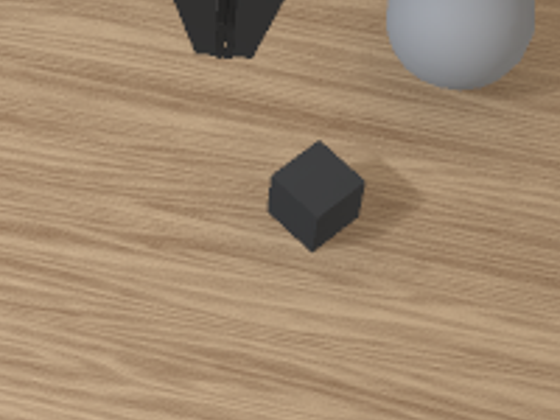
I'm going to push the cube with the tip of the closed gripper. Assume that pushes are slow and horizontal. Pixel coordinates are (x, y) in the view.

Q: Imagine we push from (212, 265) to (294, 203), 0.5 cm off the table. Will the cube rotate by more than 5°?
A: Yes.
